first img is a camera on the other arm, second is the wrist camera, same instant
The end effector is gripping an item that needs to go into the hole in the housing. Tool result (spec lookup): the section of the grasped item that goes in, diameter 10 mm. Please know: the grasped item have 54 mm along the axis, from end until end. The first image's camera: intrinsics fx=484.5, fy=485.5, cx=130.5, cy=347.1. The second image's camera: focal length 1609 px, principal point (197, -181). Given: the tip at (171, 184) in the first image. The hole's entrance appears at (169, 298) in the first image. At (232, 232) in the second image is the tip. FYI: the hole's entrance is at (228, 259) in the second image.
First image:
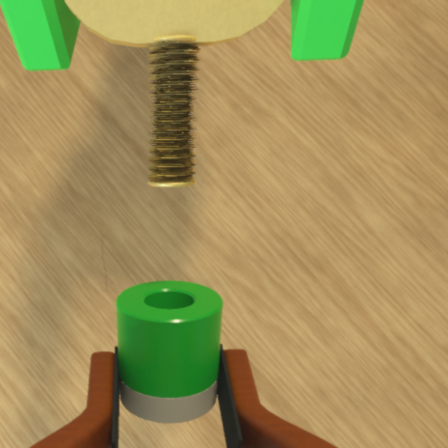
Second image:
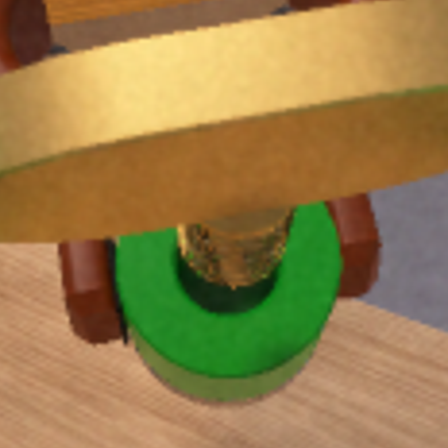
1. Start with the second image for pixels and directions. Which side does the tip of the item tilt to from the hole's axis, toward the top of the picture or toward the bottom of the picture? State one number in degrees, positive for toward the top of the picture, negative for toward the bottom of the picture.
+2
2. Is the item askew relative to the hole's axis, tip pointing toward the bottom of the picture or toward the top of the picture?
up
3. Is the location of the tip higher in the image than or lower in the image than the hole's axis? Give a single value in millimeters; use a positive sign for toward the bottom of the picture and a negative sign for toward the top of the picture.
+2.3
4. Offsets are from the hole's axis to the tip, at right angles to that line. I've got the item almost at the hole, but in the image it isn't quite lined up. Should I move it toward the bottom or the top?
top
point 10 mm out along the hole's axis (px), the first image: (169, 254)
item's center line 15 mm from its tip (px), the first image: (172, 101)
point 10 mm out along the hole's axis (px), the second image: (229, 239)
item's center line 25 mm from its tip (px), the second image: (239, 174)
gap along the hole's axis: 23.9 mm
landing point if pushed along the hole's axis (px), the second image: (228, 282)
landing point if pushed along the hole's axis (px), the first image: (170, 294)
